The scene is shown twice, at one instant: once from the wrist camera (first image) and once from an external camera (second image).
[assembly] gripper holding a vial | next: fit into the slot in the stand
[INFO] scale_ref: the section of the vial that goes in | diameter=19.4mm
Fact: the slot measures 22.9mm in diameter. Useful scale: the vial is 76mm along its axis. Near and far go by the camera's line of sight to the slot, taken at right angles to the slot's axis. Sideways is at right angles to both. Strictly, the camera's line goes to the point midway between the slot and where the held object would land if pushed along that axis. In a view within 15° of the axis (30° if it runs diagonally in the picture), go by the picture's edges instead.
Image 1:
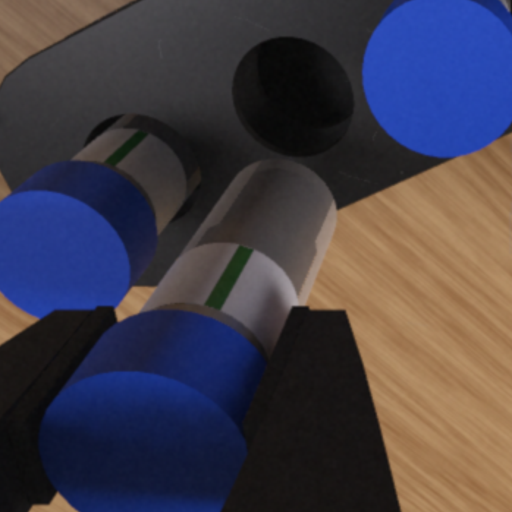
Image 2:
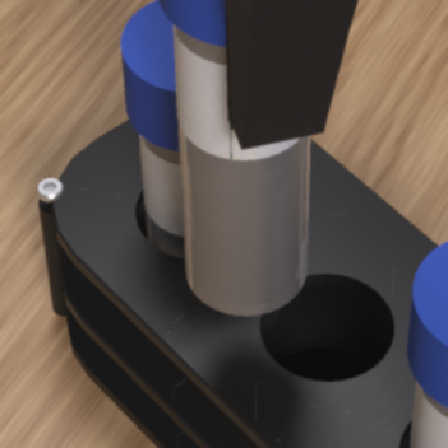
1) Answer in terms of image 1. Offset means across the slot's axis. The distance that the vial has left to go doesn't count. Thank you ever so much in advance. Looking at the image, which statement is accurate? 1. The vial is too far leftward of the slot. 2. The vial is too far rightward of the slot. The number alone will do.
2
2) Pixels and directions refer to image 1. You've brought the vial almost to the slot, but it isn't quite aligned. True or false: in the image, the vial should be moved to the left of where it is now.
True
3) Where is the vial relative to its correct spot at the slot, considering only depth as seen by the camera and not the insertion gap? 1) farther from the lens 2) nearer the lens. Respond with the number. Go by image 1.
1
